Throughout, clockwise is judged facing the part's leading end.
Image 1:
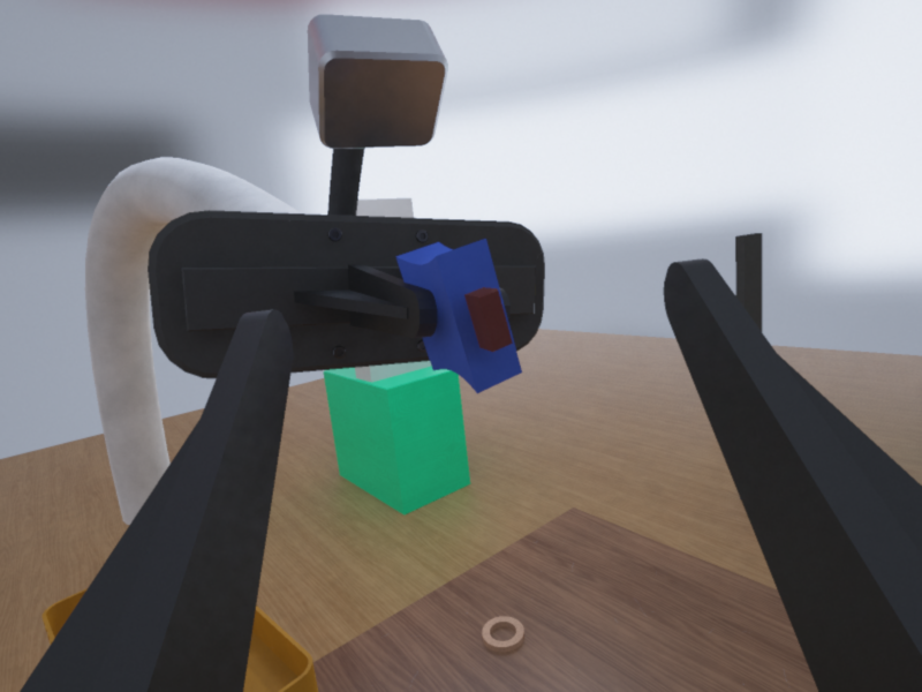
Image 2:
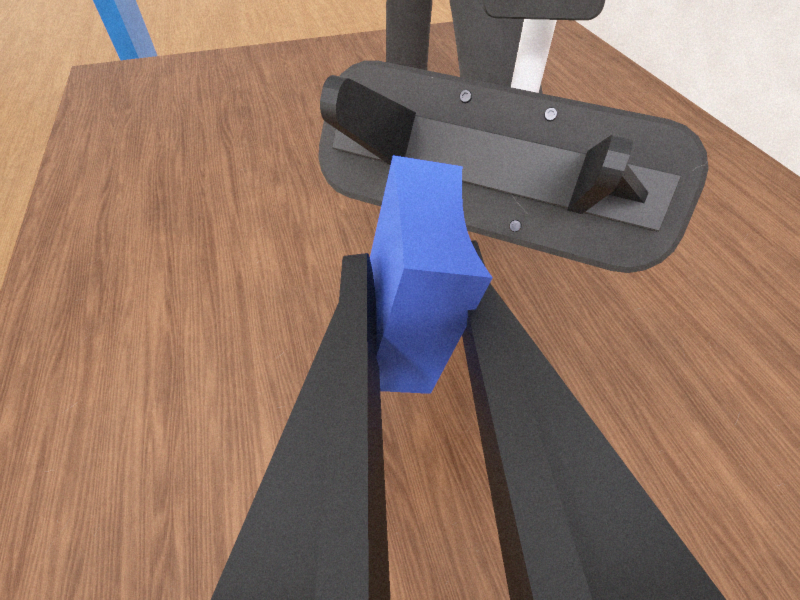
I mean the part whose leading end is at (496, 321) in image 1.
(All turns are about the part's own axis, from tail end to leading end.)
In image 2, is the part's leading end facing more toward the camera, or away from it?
away

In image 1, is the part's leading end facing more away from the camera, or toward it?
toward

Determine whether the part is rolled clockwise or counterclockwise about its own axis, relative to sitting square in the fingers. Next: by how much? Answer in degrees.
counterclockwise, 18°
